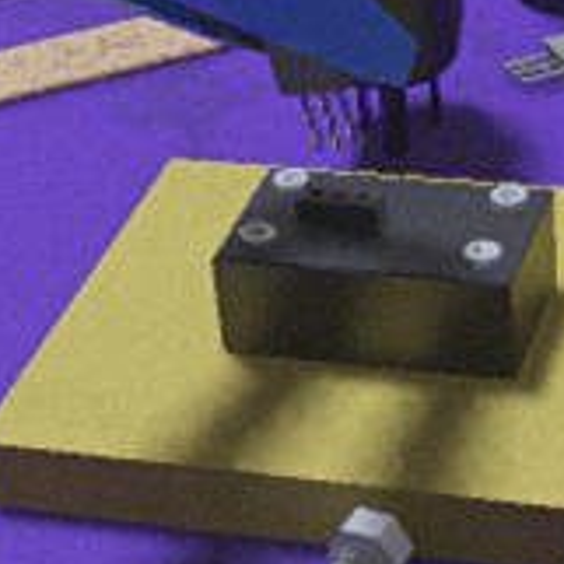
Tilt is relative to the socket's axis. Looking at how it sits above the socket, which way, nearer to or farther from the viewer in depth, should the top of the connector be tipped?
Toward the viewer

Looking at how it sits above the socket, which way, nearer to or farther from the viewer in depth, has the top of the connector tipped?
Away from the viewer

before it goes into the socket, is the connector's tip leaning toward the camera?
yes

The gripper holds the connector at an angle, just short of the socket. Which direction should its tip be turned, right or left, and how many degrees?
Left, 12 degrees

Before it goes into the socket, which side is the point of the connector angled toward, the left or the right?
It's angled toward the right.

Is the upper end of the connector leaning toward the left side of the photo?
Yes
